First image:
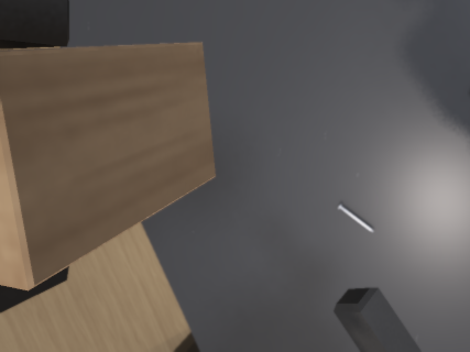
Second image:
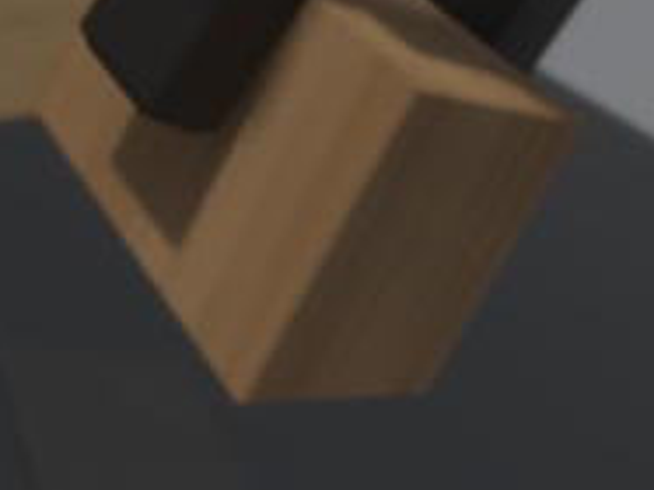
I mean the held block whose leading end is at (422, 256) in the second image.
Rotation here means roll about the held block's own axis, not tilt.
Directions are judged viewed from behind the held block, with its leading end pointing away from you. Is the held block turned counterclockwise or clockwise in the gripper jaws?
clockwise

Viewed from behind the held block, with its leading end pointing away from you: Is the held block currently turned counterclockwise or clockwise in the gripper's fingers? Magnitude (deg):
8.6° clockwise

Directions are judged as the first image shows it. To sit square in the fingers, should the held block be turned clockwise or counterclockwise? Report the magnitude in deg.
8.6° clockwise

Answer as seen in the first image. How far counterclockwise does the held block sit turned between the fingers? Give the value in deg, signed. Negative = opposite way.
8.6
